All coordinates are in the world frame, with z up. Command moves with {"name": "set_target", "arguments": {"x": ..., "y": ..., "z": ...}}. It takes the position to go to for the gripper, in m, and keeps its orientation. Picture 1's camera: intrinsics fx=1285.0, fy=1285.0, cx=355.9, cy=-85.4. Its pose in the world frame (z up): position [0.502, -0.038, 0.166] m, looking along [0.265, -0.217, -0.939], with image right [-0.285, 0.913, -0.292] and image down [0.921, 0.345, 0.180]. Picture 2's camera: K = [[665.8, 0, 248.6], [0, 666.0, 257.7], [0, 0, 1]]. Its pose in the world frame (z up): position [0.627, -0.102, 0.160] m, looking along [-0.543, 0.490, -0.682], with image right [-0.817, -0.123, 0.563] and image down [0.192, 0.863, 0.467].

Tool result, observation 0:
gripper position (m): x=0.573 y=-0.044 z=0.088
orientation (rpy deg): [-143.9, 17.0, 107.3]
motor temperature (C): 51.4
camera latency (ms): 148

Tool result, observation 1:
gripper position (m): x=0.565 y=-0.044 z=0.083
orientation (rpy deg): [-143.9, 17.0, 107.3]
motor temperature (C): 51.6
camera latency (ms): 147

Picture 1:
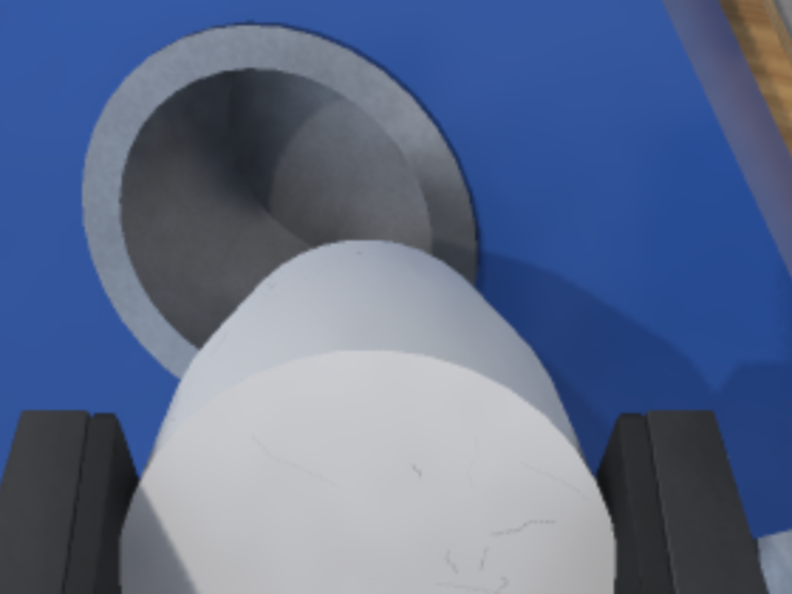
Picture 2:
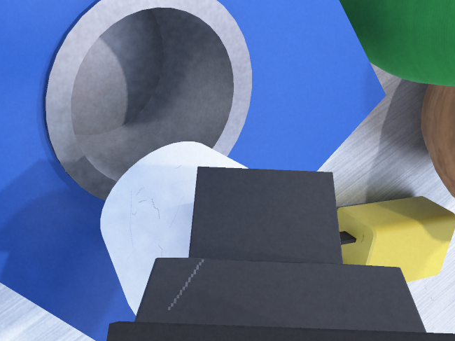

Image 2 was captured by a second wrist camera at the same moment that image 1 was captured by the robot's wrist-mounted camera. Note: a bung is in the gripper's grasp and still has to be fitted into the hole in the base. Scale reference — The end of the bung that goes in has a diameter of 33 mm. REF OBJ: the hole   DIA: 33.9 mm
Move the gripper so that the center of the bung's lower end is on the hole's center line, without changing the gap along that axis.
{"name": "set_target", "arguments": {"x": 0.561, "y": -0.059, "z": 0.083}}

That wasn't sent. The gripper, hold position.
{"name": "set_target", "arguments": {"x": 0.565, "y": -0.044, "z": 0.083}}

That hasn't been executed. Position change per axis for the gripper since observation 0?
x=-0.008 y=0.000 z=-0.005
